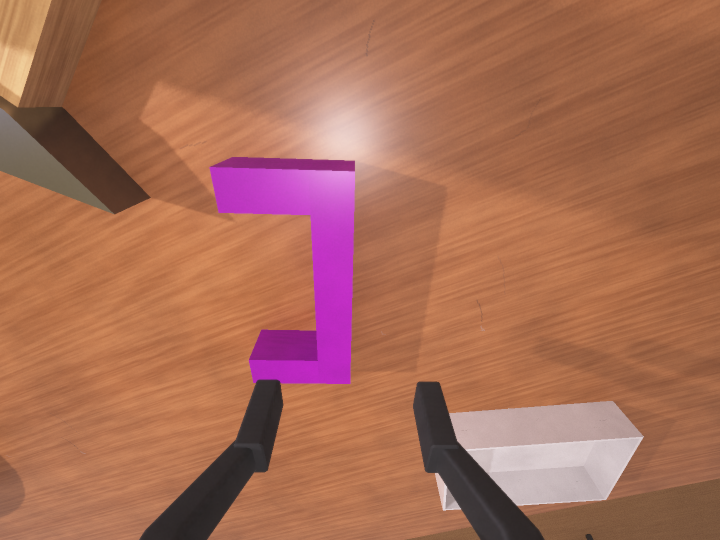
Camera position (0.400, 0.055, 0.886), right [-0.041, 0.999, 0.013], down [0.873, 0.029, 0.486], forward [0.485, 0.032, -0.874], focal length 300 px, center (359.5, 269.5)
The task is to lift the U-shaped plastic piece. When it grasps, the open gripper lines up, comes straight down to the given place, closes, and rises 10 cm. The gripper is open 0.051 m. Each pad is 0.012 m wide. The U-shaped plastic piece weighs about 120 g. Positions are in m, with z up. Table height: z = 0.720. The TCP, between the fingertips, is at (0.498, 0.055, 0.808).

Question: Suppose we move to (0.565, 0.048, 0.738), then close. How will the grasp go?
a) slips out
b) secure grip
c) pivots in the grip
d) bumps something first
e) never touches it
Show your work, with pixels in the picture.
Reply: Open fingertips: (300, 371) and (373, 372)
Their height above the table: 0.018 m
Way in: a finger hits the U-shaped plastic piece at (285, 382).
Answer: d

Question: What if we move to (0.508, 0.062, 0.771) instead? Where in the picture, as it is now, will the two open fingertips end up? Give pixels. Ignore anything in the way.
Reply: (313, 344) and (412, 345)

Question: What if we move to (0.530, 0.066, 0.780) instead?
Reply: (319, 388) and (417, 389)
